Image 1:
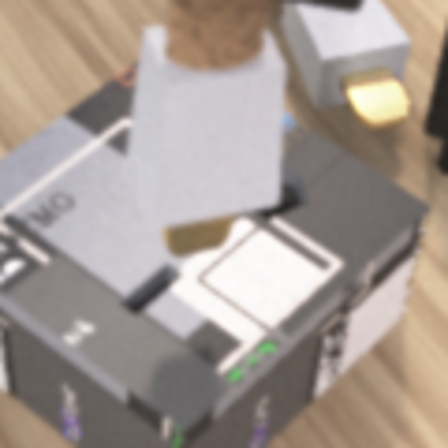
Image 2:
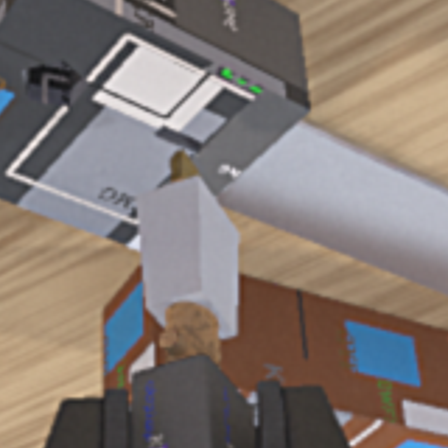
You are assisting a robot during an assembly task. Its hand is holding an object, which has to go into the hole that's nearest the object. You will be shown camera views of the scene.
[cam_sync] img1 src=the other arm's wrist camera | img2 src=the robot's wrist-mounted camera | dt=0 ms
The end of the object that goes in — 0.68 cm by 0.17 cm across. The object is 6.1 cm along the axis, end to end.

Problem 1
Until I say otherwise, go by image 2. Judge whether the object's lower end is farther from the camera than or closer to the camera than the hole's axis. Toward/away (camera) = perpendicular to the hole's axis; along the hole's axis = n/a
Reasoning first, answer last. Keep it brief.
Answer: Image 2: leading end at (186, 161), hole at (180, 140)
Image 1: leading end at (195, 249), hole at (152, 288)
Let g be the gap along the axis, d the offset away from image 2's camera, and s the offset to the right in image 2
s ≈ 0.7 mm
In image 2 it looks 2.7 mm out along the axis: 0.75 g + 0.66 d = 2.7
In image 1 it looks 4.3 mm across the axis (right is positive): -0.99 d - 0.1 s = 4.3
Solving: g = 7.5 mm, d = -4.4 mm
Final answer: Closer
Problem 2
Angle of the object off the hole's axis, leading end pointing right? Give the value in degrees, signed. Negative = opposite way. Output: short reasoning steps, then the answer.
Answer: Leading end at (186, 161)
30 mm back along its center line: (193, 351)
If it were straight, that would be at (195, 355)
The difference has a component of 2.0 px left
At about 8.5 px/mm, that's 2.0 / 8.5 = 0.2 mm
Its tail end leans asin(0.2 / 30) = 0° that way
Final answer: 0
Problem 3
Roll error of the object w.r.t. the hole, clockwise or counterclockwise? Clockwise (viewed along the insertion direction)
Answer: Clockwise
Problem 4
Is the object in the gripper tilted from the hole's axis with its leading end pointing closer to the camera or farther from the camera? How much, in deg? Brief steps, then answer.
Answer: If it were straight, the object would be seen about 50° from end-on
It's seen about 48° from end-on
Its tail end leans 50 - 48 = 2° closer to the camera, so its leading end points farther from the camera
Final answer: Farther, 2°
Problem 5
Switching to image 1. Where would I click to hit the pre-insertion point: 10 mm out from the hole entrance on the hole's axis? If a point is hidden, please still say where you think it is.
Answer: (153, 223)
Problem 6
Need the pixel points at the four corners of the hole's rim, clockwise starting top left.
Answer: (119, 302), (167, 262), (184, 274), (136, 314)
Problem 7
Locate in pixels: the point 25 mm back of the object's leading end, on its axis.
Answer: (214, 53)
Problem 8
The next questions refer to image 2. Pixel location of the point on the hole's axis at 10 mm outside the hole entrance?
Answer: (182, 196)
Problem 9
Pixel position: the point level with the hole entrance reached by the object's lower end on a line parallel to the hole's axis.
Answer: (184, 118)
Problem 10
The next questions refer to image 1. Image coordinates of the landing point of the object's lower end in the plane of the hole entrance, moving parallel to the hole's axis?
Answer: (193, 297)
